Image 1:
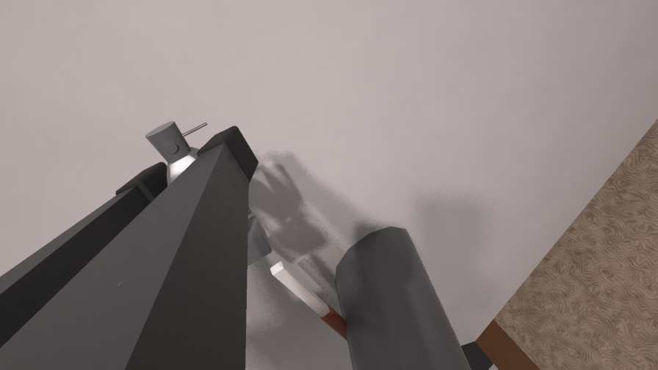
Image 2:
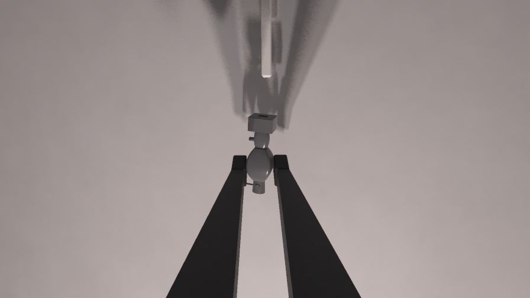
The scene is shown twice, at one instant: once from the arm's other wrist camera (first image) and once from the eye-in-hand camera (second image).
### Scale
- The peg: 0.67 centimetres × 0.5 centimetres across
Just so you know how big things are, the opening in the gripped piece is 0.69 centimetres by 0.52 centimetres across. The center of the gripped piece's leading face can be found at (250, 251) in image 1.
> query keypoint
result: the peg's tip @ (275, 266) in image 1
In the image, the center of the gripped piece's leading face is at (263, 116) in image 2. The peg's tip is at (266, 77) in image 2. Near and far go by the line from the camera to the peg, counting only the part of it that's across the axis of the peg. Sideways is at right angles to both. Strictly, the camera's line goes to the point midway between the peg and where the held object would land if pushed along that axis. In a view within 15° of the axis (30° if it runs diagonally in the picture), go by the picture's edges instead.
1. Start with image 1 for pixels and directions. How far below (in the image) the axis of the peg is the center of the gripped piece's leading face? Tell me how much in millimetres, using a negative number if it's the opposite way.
+2
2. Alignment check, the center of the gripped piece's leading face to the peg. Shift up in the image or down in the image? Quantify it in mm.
up, 2 mm
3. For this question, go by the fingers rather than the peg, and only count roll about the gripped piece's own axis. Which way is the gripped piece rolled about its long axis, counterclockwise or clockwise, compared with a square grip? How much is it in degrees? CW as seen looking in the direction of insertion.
counterclockwise, 16°
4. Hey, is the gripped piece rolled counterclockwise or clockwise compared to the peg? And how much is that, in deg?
0°
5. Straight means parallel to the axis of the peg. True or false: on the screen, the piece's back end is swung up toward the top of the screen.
True
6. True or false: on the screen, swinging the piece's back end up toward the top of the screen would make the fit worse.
True
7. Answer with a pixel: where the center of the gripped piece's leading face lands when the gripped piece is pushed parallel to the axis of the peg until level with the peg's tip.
(282, 279)
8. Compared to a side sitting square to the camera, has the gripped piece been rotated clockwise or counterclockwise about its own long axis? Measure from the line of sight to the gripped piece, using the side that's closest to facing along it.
clockwise
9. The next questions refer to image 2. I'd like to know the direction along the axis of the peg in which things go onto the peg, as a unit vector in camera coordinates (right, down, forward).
[-0.01, -0.99, -0.15]
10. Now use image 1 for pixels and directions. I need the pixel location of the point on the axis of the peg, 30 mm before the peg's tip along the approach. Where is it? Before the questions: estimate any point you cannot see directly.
(241, 236)
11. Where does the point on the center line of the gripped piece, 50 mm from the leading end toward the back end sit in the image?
(179, 154)
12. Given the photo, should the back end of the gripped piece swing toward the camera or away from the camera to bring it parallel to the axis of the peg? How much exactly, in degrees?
toward, 7°
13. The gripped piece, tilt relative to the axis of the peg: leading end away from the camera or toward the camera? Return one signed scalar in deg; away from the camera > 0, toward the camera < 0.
-7
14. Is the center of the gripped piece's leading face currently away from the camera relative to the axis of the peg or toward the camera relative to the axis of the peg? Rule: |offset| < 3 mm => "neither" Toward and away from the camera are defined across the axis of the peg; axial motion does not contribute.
toward
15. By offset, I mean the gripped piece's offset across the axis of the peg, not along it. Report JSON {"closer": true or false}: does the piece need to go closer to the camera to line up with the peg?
{"closer": false}
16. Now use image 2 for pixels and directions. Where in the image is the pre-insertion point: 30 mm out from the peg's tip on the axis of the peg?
(266, 119)
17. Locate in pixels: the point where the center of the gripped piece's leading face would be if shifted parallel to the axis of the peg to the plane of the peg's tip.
(262, 75)
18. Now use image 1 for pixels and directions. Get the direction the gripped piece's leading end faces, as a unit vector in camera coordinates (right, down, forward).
[0.35, 0.76, 0.54]
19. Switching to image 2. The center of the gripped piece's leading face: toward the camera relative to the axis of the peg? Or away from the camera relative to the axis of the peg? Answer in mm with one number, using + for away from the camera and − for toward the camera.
-8
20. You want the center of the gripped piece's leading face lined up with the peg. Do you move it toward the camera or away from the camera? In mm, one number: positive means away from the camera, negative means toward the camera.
+8
